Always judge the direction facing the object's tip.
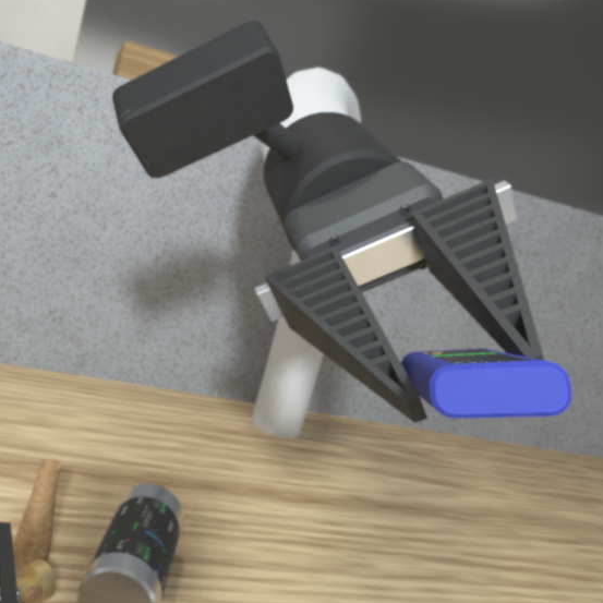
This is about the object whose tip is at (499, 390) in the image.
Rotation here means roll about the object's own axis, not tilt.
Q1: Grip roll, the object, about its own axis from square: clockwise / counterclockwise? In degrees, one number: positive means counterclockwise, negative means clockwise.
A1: -19
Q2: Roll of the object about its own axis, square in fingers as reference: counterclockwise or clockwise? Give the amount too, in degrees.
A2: 19 degrees clockwise
